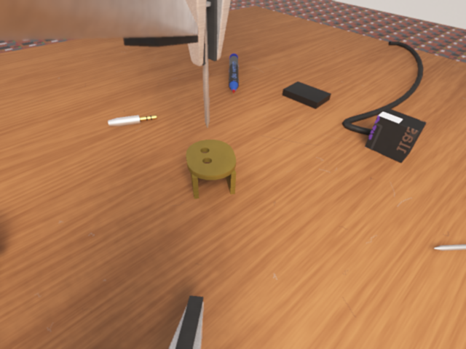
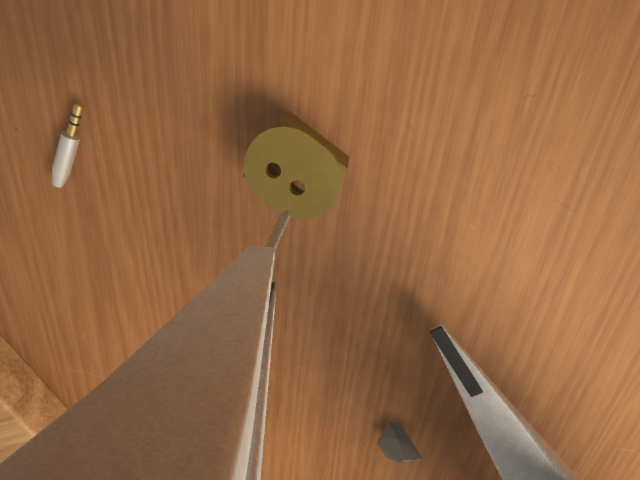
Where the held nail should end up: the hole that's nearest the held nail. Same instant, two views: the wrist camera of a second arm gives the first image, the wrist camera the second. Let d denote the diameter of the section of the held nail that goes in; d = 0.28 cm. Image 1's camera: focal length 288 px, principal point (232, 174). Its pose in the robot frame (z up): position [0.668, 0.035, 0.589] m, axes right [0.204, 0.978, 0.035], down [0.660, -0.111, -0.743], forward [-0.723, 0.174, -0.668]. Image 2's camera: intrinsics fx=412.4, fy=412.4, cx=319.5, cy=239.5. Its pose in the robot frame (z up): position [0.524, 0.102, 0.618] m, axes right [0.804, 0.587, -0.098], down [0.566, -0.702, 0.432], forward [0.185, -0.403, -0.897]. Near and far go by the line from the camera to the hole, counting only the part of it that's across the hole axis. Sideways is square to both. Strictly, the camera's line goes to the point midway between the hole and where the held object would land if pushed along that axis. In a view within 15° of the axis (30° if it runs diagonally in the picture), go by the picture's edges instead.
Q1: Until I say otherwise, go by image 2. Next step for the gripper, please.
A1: It's lined up and straight, so guide it straight in.
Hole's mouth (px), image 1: (207, 160)
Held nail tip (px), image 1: (207, 127)
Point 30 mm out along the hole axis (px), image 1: (205, 116)
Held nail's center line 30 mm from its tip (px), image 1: (205, 74)
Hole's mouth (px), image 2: (297, 187)
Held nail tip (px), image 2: (287, 210)
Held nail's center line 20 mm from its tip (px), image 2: (274, 238)
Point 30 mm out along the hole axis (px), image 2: (281, 220)
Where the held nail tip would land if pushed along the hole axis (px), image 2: (298, 186)
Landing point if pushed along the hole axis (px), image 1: (208, 160)
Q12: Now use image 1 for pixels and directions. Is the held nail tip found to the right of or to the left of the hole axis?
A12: Right
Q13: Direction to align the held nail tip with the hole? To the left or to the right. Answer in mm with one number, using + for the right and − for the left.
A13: -0.7
